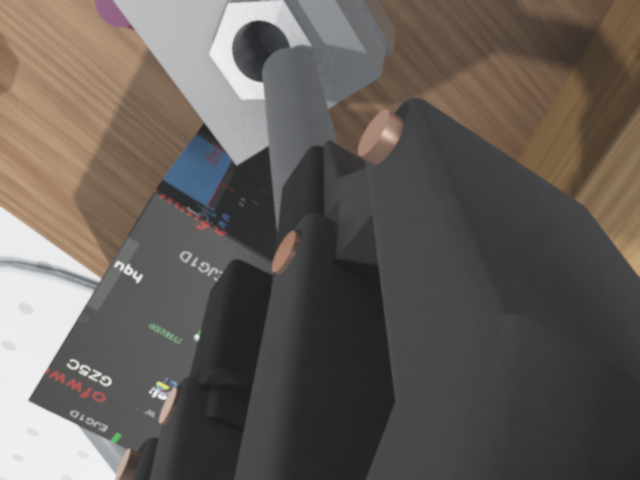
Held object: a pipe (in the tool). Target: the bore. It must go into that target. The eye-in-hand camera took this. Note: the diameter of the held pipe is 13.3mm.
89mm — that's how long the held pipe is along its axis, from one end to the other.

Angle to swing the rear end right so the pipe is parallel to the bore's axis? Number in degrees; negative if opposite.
-15
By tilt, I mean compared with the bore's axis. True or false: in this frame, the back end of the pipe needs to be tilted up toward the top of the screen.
True
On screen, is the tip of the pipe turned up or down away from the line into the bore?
up
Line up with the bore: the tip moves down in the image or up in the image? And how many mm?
up, 4.5 mm
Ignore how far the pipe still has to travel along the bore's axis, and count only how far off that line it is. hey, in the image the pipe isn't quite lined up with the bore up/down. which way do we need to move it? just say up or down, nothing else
up
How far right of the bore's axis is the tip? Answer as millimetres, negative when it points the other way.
7.4
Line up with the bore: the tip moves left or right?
left
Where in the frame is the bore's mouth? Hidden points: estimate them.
[261, 52]
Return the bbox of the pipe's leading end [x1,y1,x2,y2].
[262, 47, 317, 100]
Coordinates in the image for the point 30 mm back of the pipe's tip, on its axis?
[302, 139]
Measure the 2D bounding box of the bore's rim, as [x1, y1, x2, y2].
[231, 20, 291, 82]
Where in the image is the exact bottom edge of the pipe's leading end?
[290, 100]
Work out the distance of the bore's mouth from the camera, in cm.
14.3 cm
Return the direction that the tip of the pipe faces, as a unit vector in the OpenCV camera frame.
[-0.12, -0.65, 0.75]
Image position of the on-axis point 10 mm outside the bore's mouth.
[250, 61]
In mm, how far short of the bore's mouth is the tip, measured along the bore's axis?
2.3 mm
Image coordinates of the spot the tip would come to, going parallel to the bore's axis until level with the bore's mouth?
[291, 72]
